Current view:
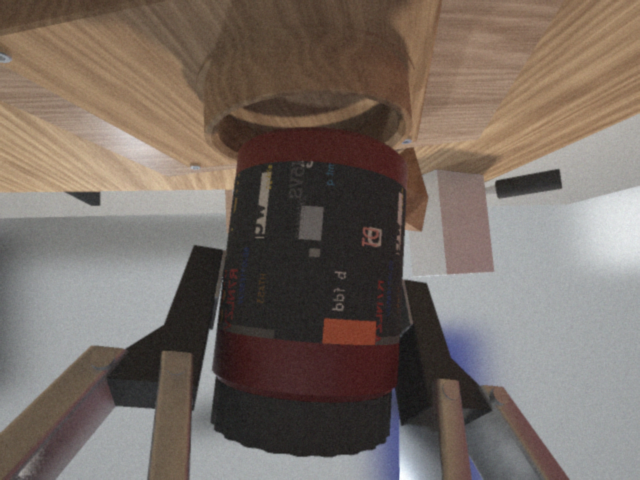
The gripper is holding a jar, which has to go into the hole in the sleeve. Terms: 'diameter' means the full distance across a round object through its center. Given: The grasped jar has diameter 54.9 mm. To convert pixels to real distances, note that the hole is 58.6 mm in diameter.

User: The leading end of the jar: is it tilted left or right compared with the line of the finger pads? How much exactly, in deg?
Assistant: left, 3 degrees
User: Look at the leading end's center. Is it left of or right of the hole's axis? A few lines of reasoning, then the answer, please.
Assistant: Leading end at [322, 161], hole at [309, 140]
Gap along the axis ≈ 7.1 mm
Pushed straight in, it lands at [321, 141]
Its miss has a component of 12.0 px right
Scale that way ≈ 3.02 px/mm
Offset = 12.0 / 3.02 = 4.0 mm
Final answer: right
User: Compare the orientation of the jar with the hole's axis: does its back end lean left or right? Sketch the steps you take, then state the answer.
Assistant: Leading end at [322, 161]
50 mm back along its center line: [309, 315]
If it were straight, that would be at [332, 315]
The difference has a component of 22.6 px left
At about 3.2 px/mm, that's 22.6 / 3.2 = 7.1 mm
Its back end leans asin(7.1 / 50) = 8° that way, so its leading end points right
Final answer: left
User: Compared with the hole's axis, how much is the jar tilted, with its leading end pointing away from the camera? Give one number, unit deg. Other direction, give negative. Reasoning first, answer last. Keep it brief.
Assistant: If it were straight, the jar would be seen about 72° from end-on
It's seen about 70° from end-on
Its back end leans 72 - 70 = 2° towards the camera, so its leading end points away from the camera
Final answer: +2
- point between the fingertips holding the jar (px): [311, 281]
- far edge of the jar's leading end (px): [322, 184]
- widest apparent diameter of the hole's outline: 182 px
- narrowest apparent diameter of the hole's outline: 70 px
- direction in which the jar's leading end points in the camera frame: [0.08, -0.98, 0.15]
